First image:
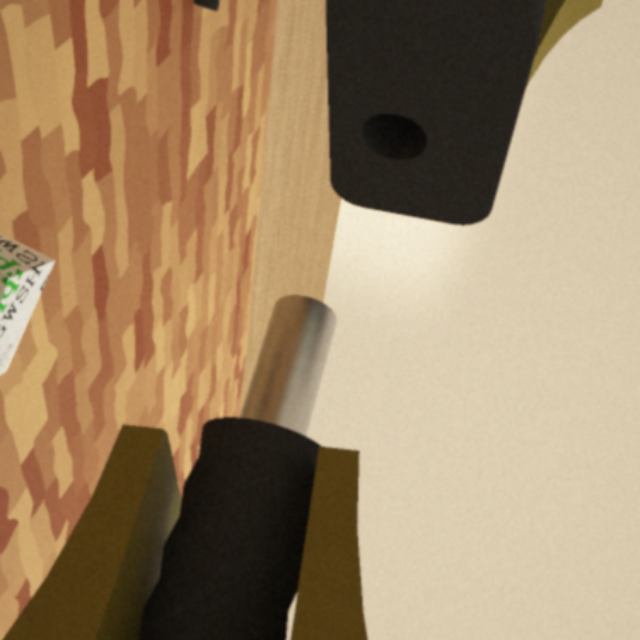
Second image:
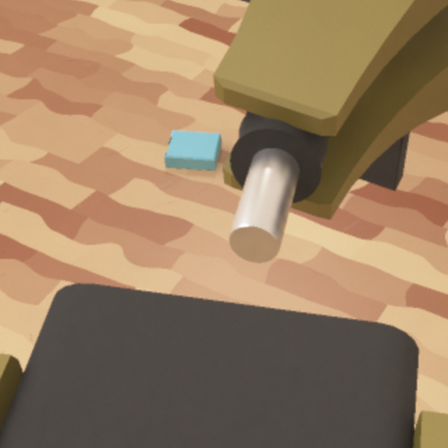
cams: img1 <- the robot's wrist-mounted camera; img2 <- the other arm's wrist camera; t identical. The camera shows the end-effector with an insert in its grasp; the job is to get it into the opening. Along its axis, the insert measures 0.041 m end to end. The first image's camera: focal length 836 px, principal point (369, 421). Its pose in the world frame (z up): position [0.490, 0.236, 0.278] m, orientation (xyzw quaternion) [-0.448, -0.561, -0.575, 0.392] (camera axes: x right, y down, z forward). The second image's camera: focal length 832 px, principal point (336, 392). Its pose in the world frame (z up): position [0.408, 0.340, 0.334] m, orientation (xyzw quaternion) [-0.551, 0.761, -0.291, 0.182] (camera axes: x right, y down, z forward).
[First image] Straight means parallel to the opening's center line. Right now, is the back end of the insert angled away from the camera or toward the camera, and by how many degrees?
Toward the camera, 2 degrees
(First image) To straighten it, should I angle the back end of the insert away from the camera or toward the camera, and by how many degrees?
Away from the camera, 2 degrees
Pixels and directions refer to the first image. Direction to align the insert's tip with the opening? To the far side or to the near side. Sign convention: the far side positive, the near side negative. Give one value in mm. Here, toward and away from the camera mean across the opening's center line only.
0.2
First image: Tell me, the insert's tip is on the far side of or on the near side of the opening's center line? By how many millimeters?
Near side, 0.2 mm
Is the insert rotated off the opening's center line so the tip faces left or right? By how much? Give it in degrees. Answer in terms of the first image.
Right, 1 degree
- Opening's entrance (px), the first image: (394, 137)
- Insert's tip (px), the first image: (306, 312)
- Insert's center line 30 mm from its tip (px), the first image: (222, 602)
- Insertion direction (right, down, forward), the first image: [0.20, -0.91, 0.35]
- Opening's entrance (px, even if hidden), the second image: (208, 377)
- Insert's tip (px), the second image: (253, 244)
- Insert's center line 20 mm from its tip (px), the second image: (282, 145)
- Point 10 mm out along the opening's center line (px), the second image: (226, 305)
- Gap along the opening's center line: 24.0 mm
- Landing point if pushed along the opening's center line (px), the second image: (217, 402)
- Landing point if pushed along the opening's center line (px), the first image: (354, 125)
